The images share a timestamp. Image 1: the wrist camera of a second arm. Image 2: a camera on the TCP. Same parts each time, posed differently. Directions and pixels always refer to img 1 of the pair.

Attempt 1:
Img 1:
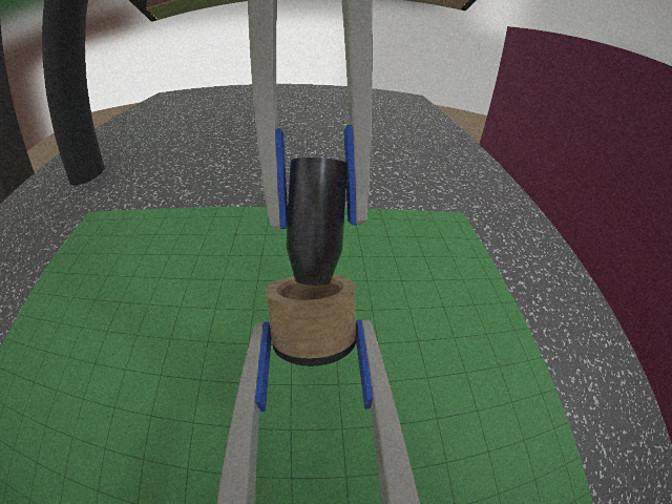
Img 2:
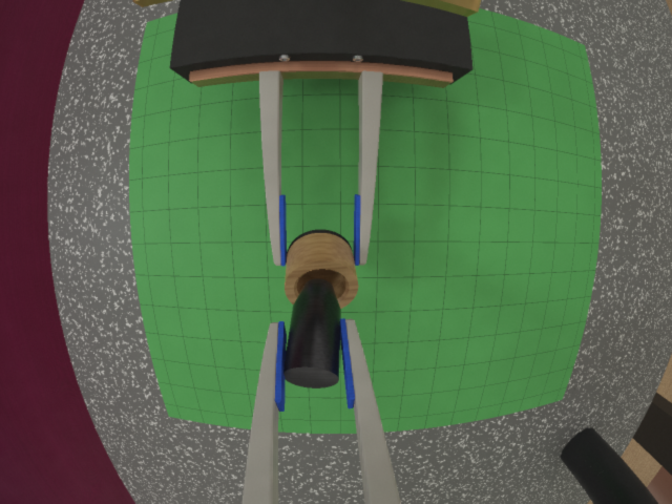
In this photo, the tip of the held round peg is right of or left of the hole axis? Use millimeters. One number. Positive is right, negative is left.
+1.2
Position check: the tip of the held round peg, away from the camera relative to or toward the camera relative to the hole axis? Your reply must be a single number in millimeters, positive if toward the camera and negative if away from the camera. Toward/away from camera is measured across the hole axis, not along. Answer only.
+5.0
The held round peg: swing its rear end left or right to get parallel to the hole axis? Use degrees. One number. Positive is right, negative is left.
-6
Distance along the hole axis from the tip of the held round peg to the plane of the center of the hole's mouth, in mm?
4.2 mm

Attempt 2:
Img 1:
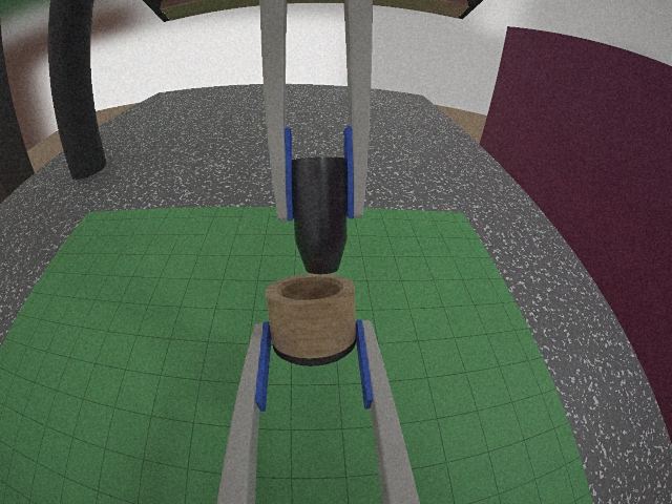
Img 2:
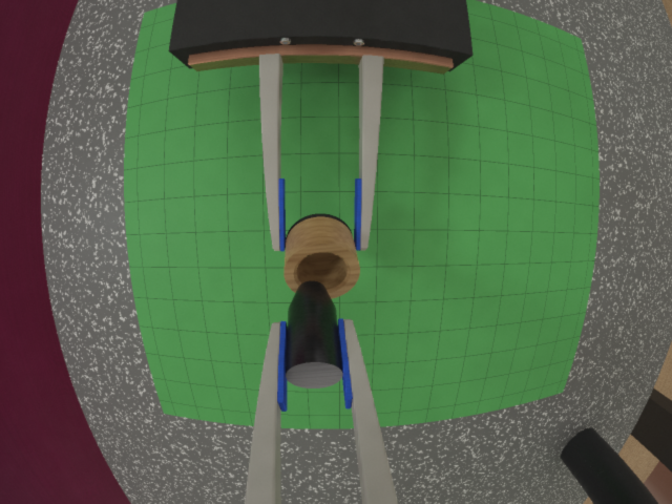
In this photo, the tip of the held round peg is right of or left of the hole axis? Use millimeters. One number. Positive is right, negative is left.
+5.3
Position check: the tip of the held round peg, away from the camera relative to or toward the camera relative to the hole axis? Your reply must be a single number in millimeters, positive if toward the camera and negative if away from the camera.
-5.1
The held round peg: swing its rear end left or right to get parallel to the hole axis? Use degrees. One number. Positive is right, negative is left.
-1
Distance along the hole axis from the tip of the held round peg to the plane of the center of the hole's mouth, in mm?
5.4 mm

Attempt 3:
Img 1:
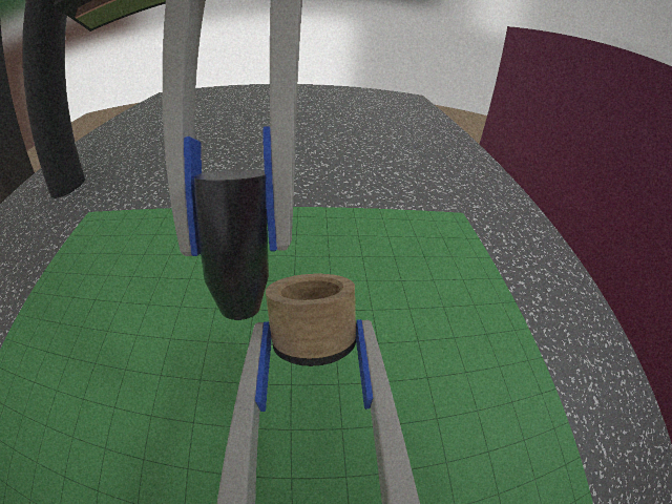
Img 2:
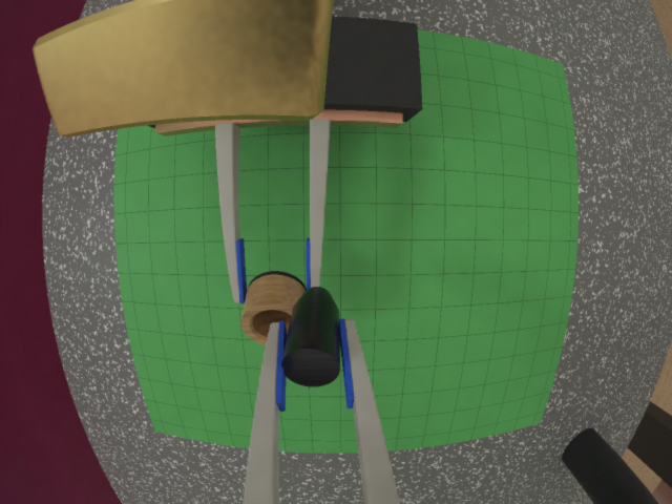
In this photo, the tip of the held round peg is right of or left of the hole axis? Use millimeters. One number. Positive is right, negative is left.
-25.8
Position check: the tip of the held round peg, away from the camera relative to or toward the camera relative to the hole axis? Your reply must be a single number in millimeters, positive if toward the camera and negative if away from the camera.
+17.4
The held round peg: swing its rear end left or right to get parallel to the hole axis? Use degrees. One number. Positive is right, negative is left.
-3
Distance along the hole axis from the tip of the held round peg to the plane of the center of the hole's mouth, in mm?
1.3 mm

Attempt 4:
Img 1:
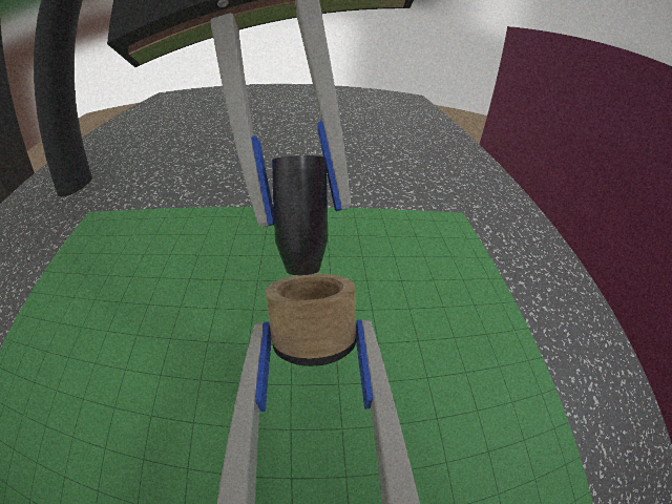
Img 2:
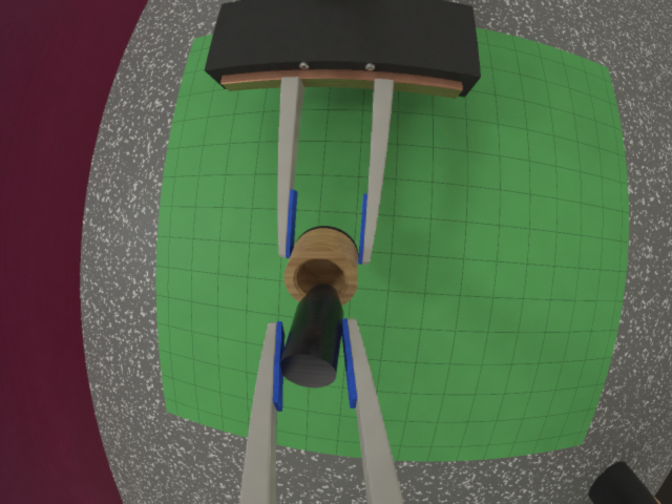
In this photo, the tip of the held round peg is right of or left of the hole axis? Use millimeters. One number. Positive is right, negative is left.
-2.3
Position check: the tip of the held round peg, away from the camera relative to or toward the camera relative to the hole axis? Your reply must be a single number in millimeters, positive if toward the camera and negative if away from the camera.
-3.1
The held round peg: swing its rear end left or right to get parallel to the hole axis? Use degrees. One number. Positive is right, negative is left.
-2
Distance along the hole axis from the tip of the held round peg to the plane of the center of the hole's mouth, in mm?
6.0 mm

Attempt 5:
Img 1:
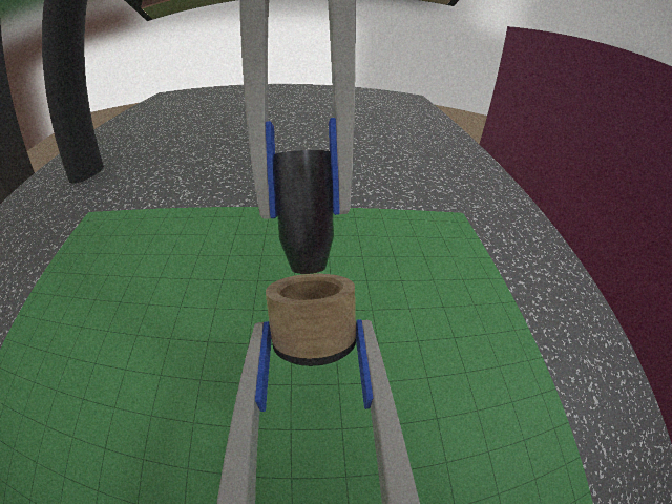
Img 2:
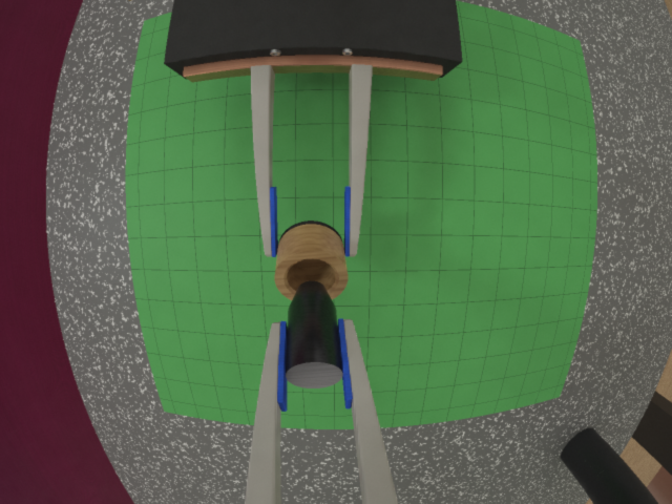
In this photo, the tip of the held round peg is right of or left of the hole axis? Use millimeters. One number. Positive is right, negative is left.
0.0
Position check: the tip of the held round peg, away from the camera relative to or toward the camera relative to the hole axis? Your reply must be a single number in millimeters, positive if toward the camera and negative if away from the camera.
0.0
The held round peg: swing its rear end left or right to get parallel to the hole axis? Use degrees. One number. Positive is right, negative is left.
0
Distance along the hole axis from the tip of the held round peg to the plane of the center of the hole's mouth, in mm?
7.5 mm

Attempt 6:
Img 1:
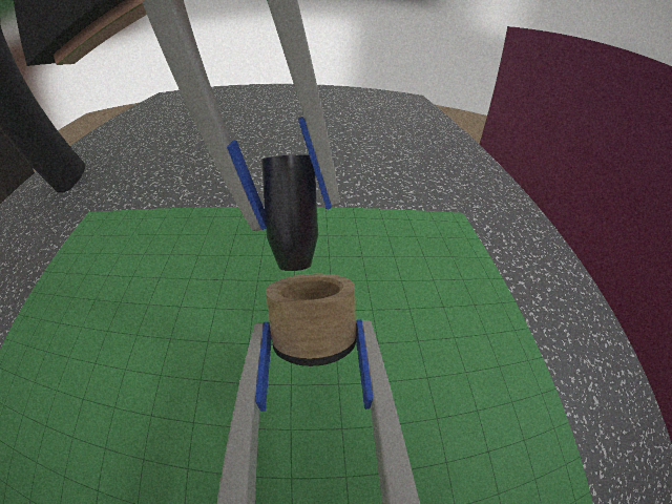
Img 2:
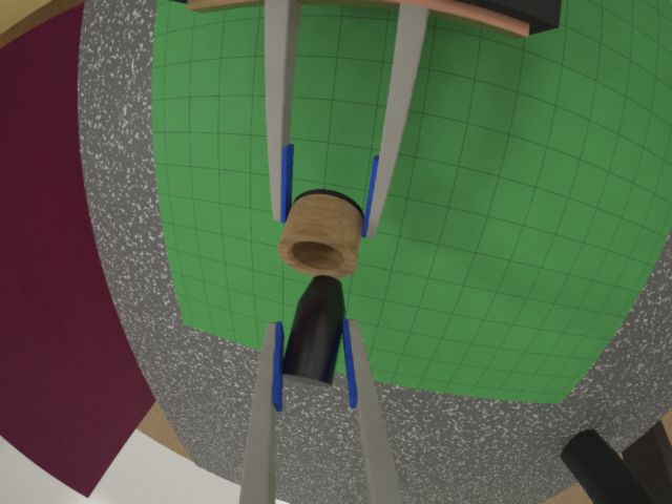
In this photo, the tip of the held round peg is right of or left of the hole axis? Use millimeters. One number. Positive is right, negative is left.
-5.3
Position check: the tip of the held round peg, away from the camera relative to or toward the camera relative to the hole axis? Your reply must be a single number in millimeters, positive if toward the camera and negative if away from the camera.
-7.2
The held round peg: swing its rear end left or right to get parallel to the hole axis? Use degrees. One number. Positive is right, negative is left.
0
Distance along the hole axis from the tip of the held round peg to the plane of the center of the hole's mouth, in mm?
6.9 mm
